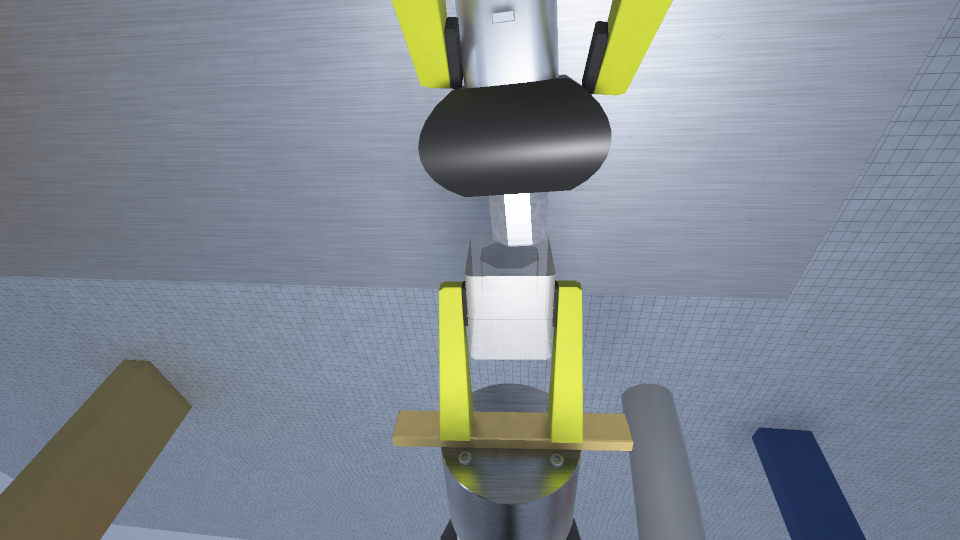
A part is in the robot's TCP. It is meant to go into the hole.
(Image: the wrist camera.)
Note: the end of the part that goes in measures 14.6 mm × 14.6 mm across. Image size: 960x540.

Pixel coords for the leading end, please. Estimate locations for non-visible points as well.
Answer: (521, 235)

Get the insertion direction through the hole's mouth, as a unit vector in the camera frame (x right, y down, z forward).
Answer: [0.04, 0.86, 0.51]

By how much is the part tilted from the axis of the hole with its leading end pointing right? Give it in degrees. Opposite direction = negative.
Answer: 4

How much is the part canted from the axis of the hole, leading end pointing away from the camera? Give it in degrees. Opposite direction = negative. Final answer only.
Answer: -4

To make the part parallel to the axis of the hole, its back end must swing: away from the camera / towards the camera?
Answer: towards

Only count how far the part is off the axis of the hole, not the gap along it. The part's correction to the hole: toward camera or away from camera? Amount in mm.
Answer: Away from camera, 8 mm.

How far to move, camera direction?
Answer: 8 mm away from the camera.

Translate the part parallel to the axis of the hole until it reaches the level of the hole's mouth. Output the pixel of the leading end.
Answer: (521, 267)

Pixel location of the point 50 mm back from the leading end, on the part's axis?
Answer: (506, 19)

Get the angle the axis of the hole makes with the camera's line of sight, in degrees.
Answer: 61°
